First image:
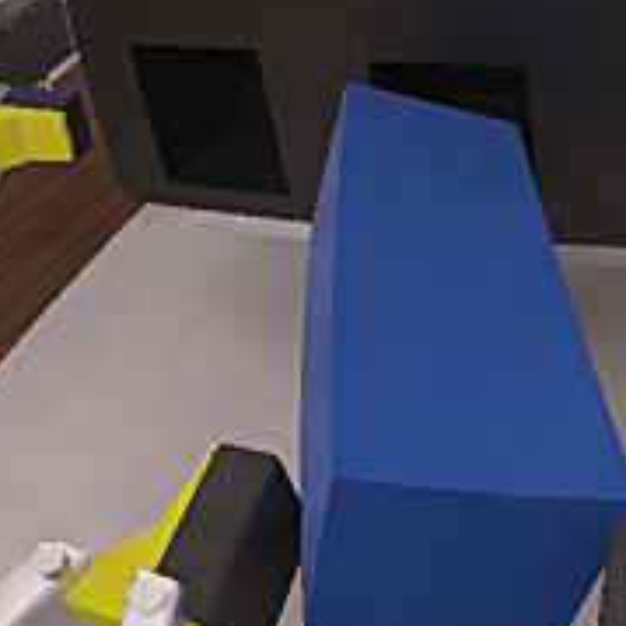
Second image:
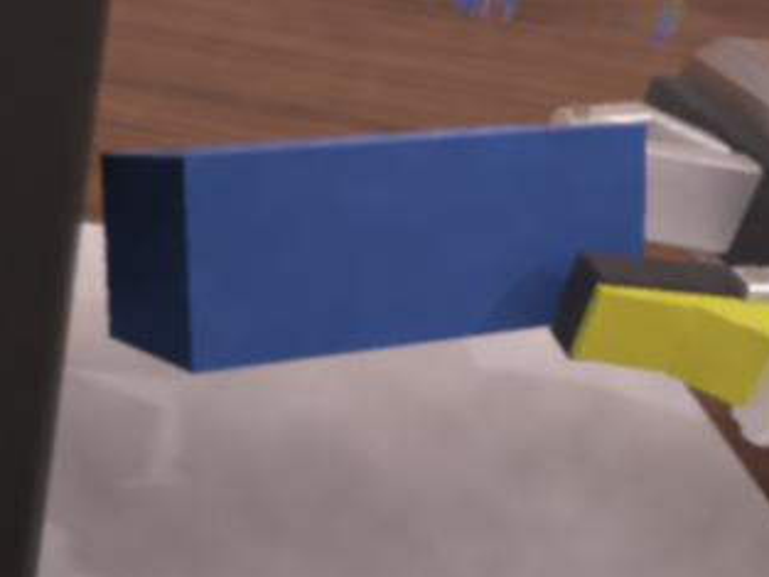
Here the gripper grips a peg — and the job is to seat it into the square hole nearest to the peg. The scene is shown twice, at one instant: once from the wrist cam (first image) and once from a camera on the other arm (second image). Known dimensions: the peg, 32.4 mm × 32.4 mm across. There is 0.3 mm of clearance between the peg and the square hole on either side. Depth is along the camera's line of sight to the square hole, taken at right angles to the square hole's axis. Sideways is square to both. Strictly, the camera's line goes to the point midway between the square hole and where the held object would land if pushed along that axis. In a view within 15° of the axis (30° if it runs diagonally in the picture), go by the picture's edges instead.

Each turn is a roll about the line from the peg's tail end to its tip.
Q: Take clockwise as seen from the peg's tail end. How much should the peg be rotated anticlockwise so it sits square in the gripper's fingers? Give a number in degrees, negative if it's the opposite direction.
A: +23
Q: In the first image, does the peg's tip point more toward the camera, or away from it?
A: Away
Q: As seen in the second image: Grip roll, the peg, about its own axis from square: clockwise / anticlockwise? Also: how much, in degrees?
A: 23° anticlockwise
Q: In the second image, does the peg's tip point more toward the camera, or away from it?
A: Toward
